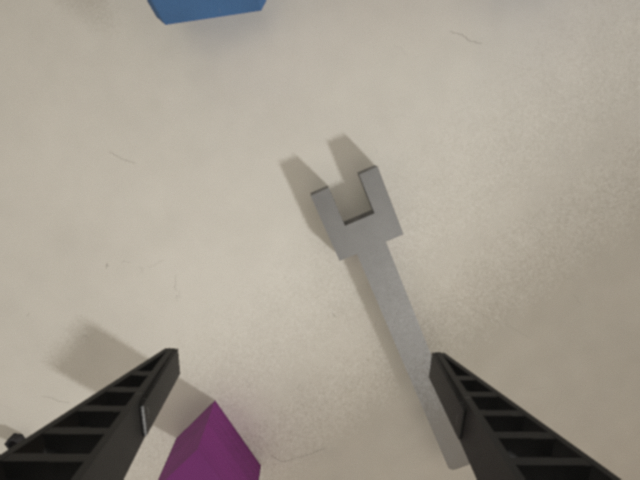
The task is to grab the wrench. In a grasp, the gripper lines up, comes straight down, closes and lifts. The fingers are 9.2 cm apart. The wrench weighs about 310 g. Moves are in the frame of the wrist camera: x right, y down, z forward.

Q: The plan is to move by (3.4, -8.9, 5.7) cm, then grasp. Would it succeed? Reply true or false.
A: false
